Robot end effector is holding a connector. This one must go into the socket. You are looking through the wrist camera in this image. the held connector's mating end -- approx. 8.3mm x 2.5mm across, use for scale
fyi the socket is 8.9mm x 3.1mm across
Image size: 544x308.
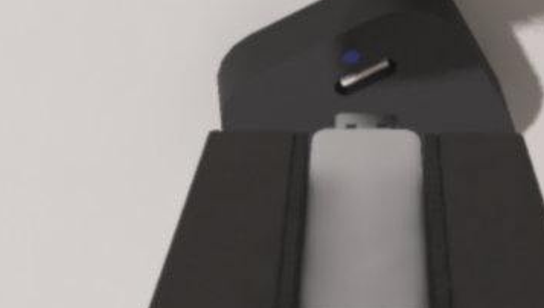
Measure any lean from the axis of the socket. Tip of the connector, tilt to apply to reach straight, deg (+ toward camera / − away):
13°
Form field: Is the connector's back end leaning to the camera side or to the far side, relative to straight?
The back end leans 13° to the camera side.
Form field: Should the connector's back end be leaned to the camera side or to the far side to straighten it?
The back end should be leaned 13° to the far side.
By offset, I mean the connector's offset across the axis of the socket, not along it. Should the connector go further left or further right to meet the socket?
right
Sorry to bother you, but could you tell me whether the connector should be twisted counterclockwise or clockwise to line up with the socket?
Counterclockwise
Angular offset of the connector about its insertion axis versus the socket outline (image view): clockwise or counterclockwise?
clockwise
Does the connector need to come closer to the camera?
No.
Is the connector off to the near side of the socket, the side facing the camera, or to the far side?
near
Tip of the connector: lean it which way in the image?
Left
